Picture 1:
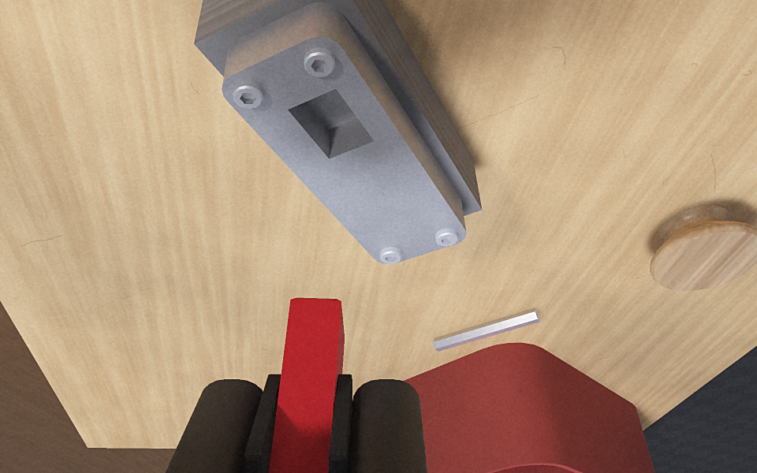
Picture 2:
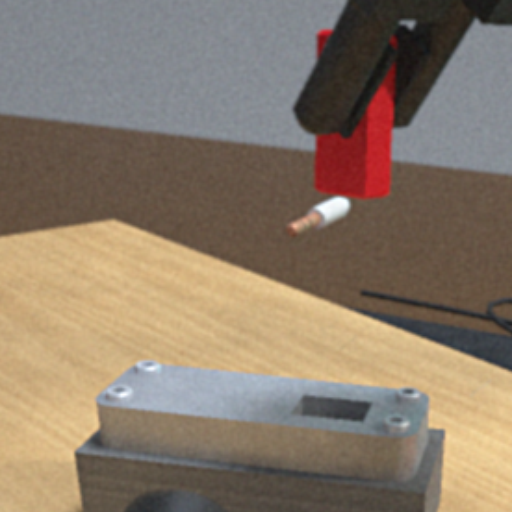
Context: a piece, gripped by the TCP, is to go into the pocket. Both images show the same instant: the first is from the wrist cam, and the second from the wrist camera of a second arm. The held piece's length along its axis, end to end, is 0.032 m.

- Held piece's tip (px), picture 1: (319, 315)
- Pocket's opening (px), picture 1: (332, 125)
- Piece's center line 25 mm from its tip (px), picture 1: (305, 460)
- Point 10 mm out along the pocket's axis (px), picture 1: (332, 158)
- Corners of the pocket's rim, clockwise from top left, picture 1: (287, 109), (335, 88), (374, 141), (329, 158)
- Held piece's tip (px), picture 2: (351, 194)
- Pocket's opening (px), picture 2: (332, 408)
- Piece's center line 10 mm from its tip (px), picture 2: (353, 146)
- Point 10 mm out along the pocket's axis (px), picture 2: (332, 369)
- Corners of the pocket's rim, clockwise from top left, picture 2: (303, 394), (373, 402), (363, 422), (290, 414)
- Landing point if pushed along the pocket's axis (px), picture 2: (349, 409)
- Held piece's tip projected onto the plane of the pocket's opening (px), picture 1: (322, 114)

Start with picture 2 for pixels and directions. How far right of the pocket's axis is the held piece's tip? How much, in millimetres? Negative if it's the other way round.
4

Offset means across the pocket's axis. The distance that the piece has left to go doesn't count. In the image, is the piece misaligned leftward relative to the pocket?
No

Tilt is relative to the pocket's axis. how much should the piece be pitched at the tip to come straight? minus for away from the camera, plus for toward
-4.9°

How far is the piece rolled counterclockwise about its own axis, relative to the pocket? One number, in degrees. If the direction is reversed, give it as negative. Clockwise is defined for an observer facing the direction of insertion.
-27.0

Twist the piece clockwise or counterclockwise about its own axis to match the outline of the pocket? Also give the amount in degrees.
Counterclockwise, 27.0°

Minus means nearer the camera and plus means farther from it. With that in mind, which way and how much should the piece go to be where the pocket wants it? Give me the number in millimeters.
+1 mm

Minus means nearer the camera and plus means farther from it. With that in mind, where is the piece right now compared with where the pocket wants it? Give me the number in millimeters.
-1 mm
